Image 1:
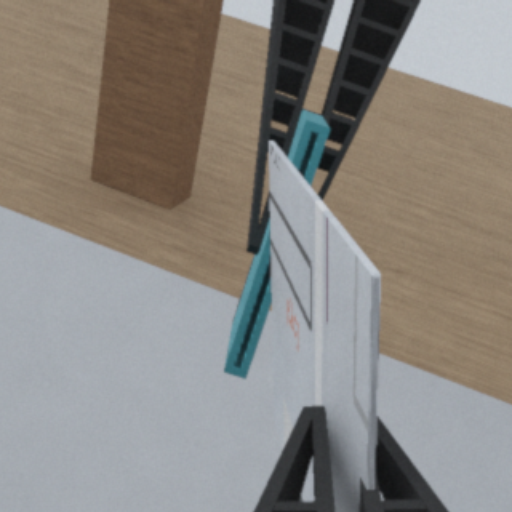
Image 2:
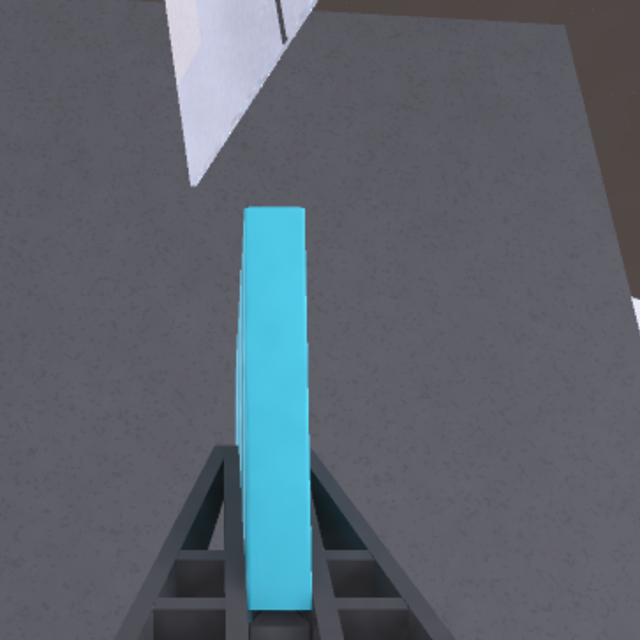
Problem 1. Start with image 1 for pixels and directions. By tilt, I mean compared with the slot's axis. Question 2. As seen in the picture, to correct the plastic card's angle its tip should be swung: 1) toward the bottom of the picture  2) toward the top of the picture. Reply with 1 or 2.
1

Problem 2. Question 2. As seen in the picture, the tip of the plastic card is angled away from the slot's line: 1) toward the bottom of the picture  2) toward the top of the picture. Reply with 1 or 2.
2

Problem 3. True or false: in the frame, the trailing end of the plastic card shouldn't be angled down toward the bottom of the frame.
True

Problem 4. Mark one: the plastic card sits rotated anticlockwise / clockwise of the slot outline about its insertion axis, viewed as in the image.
anticlockwise

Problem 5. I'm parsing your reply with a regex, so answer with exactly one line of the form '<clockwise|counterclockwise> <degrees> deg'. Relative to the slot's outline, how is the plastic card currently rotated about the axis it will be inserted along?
counterclockwise 19 deg

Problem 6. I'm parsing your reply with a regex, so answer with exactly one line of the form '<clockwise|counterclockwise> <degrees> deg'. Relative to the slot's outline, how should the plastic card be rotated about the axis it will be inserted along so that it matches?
clockwise 19 deg

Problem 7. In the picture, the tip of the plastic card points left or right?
left
